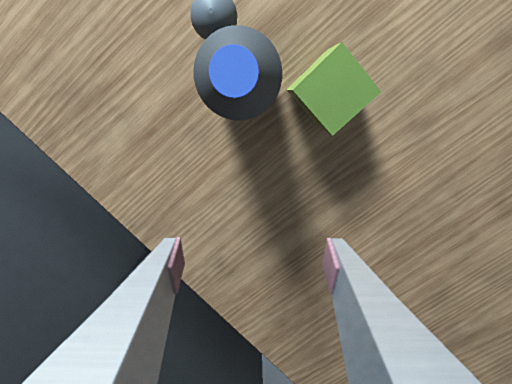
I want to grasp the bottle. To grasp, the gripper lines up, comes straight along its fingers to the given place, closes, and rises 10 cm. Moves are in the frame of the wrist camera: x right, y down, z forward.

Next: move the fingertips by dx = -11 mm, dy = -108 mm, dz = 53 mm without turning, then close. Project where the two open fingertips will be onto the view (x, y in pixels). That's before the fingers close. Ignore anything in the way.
(185, 59) and (286, 60)

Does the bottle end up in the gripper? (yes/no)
yes

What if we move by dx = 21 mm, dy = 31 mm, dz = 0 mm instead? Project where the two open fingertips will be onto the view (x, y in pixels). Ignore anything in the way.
(229, 321) and (370, 321)

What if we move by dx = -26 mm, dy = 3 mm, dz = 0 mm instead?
(125, 257) and (266, 258)

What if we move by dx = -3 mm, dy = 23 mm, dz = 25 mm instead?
(188, 285) and (307, 285)
